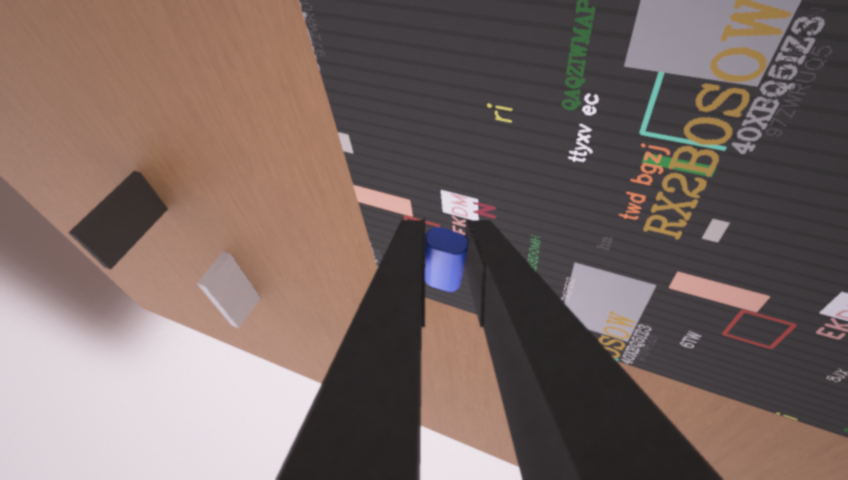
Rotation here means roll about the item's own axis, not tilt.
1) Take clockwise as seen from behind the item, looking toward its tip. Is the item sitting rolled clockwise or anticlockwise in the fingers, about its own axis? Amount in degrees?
clockwise, 18°
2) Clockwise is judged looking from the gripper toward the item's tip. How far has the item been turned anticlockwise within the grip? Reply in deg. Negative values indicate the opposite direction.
-18
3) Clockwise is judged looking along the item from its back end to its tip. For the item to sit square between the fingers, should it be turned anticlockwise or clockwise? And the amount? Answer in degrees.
anticlockwise, 18°
